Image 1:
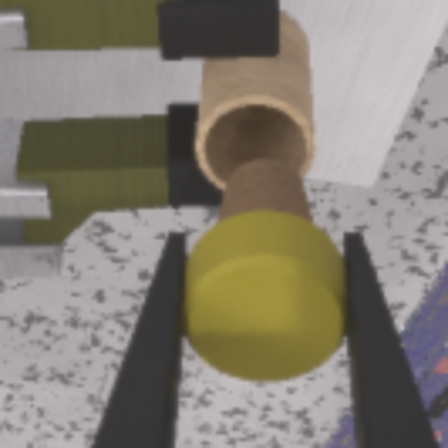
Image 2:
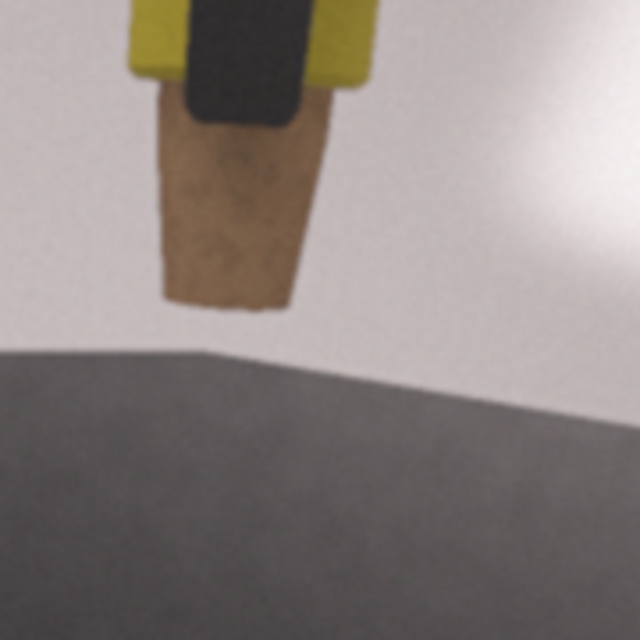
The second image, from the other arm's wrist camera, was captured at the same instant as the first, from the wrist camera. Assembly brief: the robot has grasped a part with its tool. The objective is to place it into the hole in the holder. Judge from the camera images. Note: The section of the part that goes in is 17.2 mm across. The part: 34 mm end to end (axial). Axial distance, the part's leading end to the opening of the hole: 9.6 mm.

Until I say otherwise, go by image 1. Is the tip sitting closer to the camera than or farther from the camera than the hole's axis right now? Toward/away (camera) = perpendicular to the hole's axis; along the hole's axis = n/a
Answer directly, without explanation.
Farther

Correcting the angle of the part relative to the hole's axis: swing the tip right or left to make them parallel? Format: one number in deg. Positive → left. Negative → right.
0
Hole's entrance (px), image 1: [255, 149]
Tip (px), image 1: [265, 192]
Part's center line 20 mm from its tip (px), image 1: [265, 266]
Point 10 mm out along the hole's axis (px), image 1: [255, 181]
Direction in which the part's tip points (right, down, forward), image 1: [0.00, -0.62, 0.79]
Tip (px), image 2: [226, 302]
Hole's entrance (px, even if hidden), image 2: [194, 394]
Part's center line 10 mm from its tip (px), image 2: [235, 203]
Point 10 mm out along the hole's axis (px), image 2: [202, 298]
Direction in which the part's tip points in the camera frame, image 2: [-0.05, 0.96, 0.29]
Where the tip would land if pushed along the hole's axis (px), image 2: [217, 393]
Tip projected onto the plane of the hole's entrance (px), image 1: [265, 161]

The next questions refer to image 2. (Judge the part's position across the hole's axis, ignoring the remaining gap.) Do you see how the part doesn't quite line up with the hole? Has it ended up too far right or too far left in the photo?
It's ended up too far right.

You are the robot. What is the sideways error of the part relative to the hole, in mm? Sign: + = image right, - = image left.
+2.4 mm
